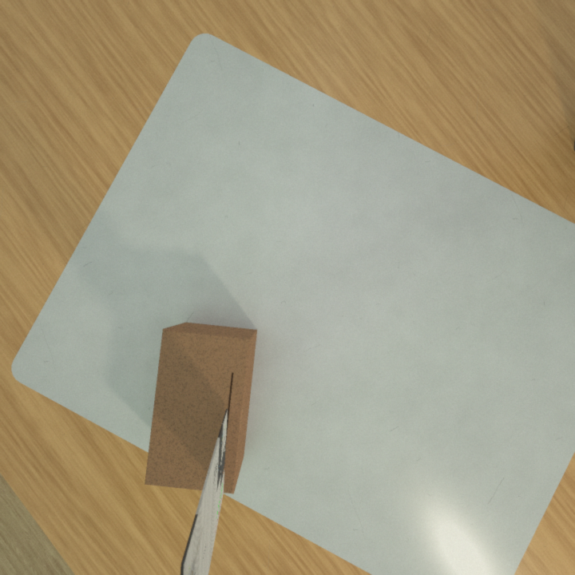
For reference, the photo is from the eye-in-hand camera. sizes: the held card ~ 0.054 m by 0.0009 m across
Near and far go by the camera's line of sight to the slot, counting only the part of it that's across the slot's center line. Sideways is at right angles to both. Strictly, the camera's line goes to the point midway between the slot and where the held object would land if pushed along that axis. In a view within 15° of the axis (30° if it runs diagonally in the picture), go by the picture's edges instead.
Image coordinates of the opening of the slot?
[228, 414]

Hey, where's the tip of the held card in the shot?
[224, 450]

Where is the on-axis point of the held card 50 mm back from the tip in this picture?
[206, 530]

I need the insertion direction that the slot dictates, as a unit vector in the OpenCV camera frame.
[0.00, 0.02, 1.00]

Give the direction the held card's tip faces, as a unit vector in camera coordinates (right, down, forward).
[-0.11, 0.01, 0.99]

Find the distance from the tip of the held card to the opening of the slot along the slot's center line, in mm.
2 mm

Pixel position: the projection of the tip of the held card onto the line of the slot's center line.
[227, 415]

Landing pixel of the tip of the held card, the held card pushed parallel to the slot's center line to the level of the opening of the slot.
[225, 449]

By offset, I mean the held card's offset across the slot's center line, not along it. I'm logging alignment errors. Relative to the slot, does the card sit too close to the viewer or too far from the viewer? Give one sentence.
It sits too far from the viewer.

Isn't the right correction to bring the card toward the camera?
Yes

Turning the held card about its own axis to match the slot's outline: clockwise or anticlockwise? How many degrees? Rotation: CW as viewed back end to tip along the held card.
clockwise, 3 deg

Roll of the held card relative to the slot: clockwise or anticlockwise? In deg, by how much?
anticlockwise, 3 deg

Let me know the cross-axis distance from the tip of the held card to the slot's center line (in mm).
23 mm
